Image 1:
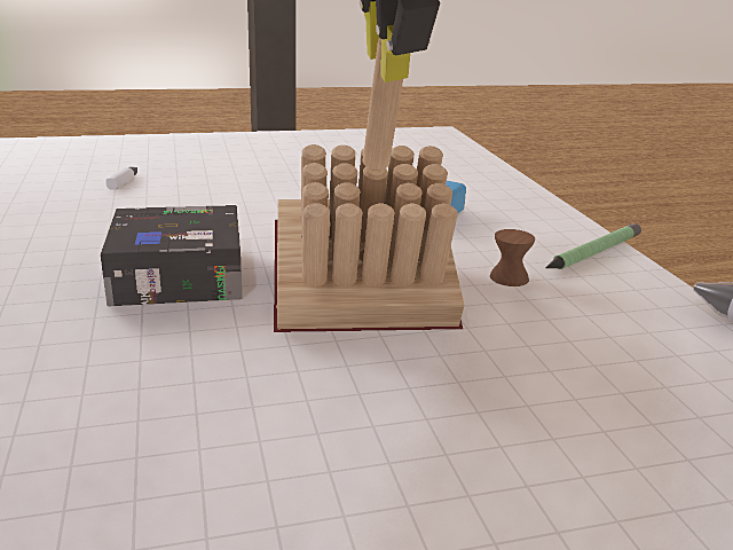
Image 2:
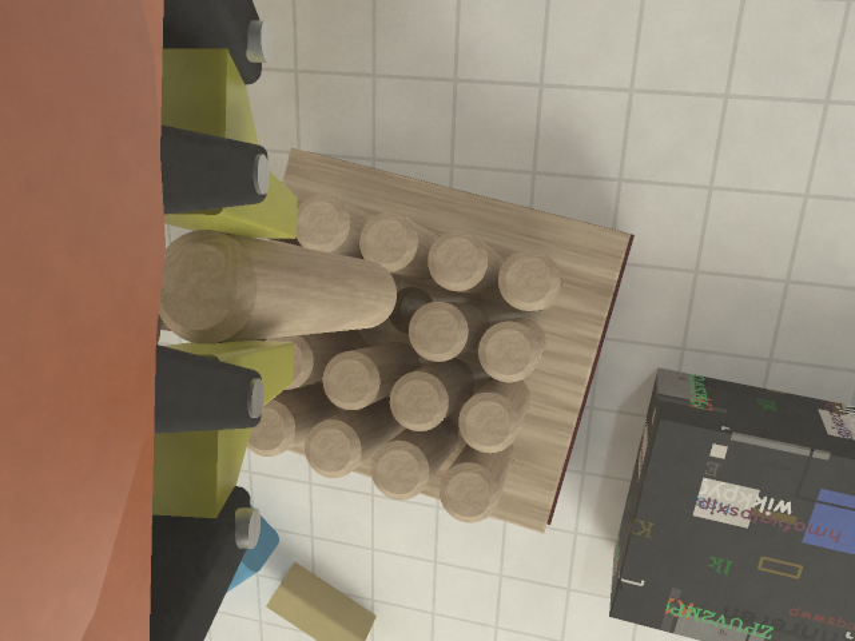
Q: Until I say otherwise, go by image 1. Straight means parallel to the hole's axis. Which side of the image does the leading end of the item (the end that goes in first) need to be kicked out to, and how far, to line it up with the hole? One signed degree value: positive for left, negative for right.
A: -2°
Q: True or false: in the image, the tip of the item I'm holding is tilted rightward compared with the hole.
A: False
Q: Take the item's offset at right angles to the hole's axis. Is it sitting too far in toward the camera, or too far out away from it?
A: Too far in toward the camera
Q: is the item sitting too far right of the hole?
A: no
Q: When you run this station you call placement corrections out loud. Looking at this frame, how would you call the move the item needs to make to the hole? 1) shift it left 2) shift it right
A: 2
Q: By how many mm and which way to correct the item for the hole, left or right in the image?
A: 3.3 mm right
